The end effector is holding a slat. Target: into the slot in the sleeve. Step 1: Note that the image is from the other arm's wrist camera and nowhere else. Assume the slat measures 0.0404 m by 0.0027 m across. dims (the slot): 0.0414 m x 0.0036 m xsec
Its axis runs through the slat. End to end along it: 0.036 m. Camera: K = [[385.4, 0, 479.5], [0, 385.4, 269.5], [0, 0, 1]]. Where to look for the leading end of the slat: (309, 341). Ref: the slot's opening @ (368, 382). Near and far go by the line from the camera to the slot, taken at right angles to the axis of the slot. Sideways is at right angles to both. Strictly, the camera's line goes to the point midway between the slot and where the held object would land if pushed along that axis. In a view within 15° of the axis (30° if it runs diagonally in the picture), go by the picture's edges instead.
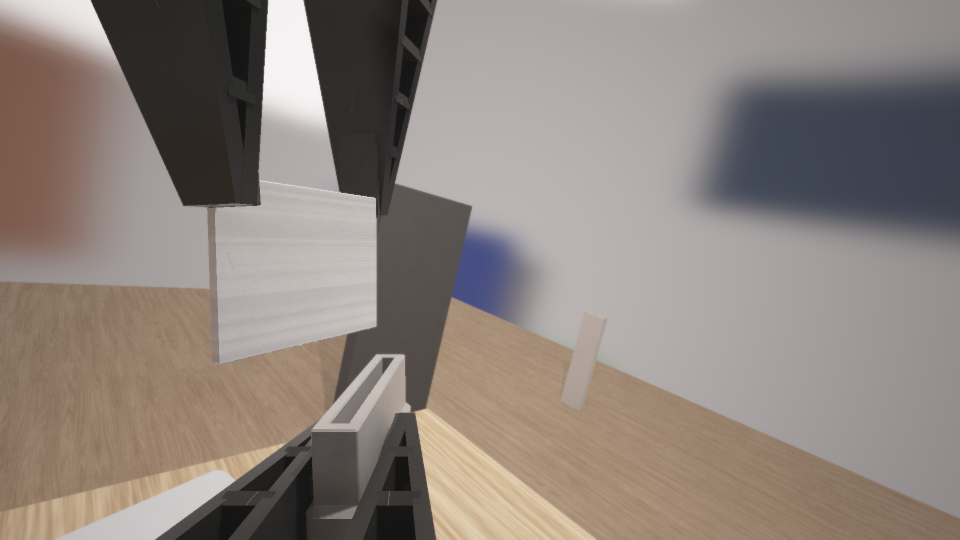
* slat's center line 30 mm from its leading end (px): (307, 213)
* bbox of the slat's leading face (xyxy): [212, 325, 376, 365]
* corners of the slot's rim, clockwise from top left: (382, 356), (394, 356), (348, 422), (329, 422)
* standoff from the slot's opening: 12.2 mm
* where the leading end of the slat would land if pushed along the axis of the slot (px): (311, 391)
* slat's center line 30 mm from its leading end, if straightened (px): (304, 212)
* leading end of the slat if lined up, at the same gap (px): (367, 335)
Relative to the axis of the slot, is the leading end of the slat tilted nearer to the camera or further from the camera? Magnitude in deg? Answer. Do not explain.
nearer, 1 degree
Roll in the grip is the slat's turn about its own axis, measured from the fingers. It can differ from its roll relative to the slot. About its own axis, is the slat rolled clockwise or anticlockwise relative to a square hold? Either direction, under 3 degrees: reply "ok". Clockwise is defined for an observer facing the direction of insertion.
clockwise
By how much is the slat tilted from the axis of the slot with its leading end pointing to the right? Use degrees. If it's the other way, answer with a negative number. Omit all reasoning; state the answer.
-1
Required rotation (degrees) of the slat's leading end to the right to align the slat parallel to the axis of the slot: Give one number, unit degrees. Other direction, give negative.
1
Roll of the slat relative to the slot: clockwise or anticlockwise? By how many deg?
clockwise, 30 degrees
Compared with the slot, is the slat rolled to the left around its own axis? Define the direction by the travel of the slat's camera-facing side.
yes
